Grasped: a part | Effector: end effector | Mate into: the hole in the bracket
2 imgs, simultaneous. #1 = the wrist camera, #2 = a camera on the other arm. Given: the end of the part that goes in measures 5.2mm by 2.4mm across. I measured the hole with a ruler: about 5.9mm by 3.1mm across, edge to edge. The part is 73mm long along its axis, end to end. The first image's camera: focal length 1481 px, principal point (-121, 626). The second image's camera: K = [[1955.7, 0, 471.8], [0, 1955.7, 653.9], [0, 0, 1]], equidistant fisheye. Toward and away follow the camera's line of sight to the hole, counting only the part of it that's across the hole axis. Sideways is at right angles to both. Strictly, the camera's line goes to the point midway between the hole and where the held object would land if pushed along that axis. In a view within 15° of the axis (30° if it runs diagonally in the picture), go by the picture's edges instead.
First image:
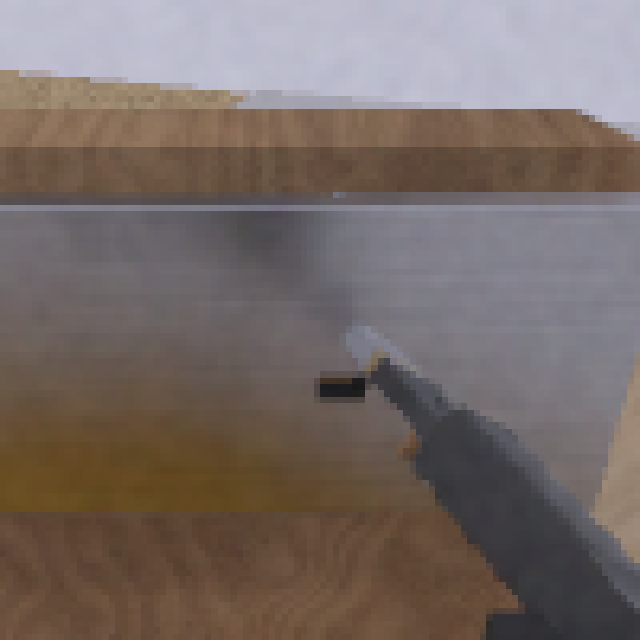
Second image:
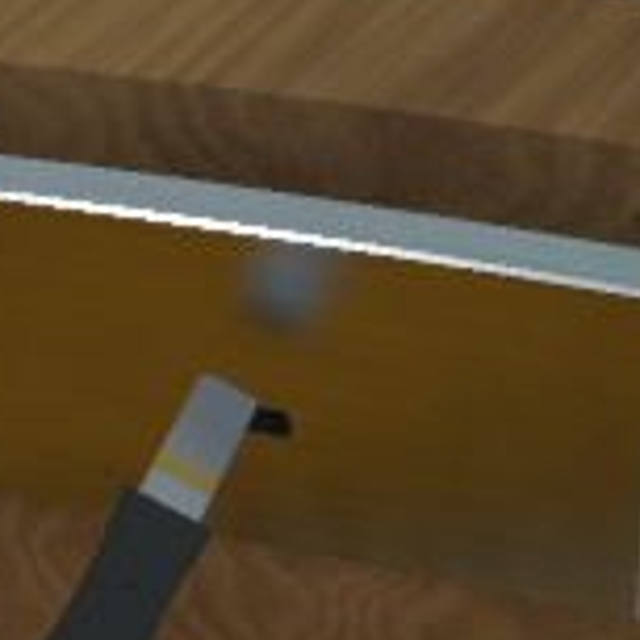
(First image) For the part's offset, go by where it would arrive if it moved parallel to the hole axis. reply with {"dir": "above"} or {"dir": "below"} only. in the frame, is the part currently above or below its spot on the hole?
{"dir": "above"}
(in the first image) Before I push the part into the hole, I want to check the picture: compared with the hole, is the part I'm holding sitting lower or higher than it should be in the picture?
higher
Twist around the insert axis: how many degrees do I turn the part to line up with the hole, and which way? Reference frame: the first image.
27°, counterclockwise
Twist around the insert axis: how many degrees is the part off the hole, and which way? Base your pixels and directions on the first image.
27°, clockwise
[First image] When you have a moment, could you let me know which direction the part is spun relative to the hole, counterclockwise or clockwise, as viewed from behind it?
Clockwise
